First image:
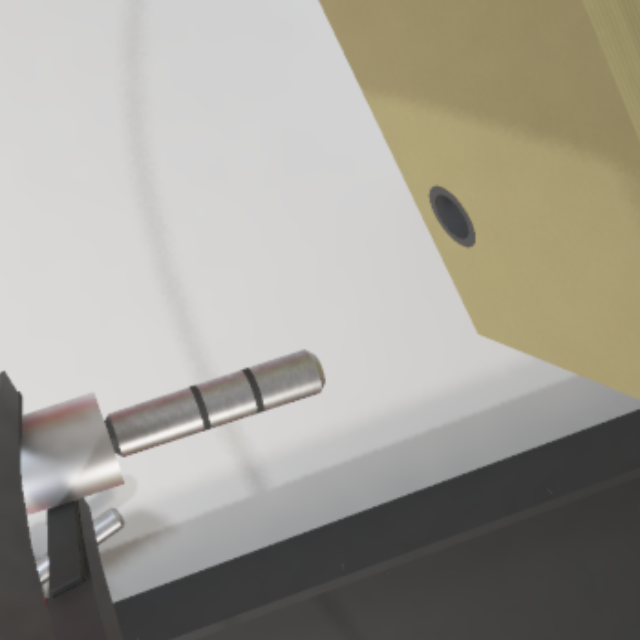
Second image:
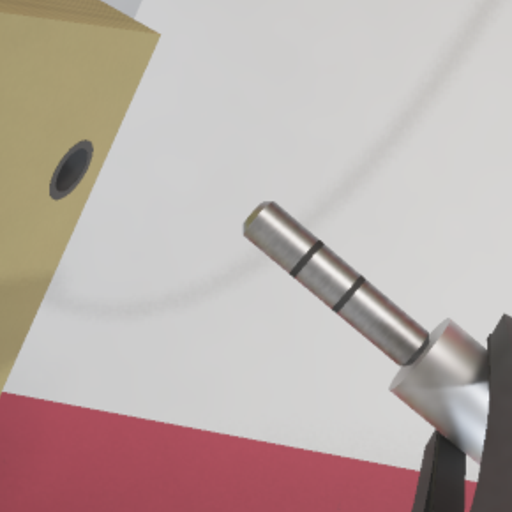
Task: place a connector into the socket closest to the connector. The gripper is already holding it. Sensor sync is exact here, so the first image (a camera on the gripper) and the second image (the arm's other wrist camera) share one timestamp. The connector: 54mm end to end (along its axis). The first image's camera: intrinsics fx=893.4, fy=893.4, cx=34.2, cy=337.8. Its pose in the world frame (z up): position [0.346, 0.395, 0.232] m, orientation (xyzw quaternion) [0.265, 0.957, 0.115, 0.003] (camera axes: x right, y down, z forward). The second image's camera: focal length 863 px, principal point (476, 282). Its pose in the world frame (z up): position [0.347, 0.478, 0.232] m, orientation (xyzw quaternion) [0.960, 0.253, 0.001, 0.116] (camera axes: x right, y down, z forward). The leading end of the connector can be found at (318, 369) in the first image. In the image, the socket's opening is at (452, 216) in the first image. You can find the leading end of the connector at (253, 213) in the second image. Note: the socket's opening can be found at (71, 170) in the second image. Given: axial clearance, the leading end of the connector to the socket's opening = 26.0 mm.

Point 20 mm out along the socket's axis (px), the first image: (322, 291)
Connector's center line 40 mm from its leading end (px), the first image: (40, 460)
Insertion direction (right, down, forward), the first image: [0.86, -0.51, -0.07]
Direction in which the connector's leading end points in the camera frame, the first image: [0.95, -0.32, -0.04]
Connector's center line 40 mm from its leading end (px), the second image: (472, 398)
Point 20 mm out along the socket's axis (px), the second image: (197, 239)
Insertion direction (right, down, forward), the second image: [-0.87, -0.49, -0.06]
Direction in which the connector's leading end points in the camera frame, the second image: [-0.75, -0.65, -0.12]
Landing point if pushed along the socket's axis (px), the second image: (82, 119)
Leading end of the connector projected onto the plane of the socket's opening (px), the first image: (488, 271)
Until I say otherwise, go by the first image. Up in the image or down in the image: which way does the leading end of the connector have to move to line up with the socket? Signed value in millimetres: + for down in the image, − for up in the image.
-8.8
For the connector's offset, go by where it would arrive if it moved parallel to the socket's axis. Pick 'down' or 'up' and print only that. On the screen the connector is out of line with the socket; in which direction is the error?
down
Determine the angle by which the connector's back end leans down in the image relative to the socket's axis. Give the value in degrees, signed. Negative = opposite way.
-11.7
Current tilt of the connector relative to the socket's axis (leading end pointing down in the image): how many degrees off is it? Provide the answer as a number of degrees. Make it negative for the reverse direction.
11.7
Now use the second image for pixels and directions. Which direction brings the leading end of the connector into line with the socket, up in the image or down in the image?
Down
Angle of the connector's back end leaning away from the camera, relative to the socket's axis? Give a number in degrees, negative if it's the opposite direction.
4.8
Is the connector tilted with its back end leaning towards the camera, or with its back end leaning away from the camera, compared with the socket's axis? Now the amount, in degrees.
Away, 4.8°
